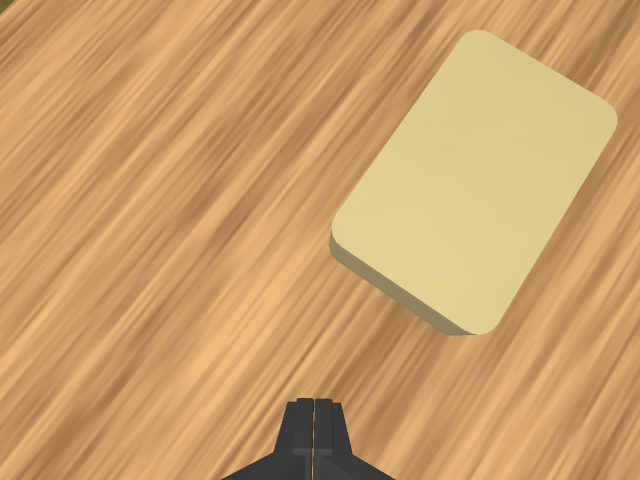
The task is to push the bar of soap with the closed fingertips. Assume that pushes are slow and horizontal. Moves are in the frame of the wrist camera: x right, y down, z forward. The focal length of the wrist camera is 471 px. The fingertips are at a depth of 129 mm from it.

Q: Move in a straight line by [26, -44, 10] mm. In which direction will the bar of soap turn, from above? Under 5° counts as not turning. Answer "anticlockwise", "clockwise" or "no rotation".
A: no rotation
